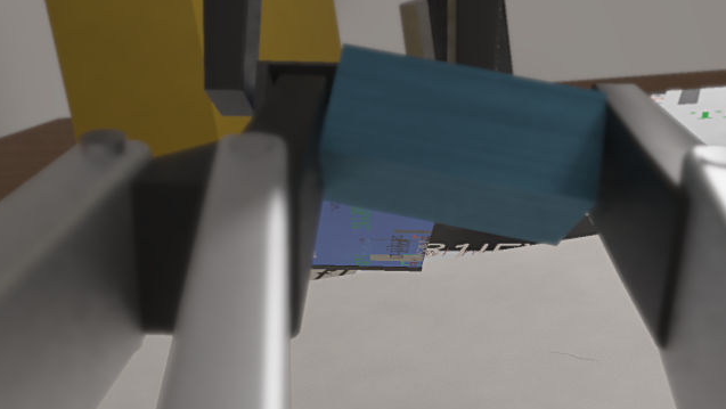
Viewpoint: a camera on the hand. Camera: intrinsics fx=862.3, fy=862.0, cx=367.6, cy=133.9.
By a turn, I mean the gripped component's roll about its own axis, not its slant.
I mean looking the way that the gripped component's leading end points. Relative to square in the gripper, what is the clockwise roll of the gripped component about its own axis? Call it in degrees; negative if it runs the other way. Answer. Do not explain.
9
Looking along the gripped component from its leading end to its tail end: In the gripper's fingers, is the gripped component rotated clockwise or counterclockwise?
counterclockwise
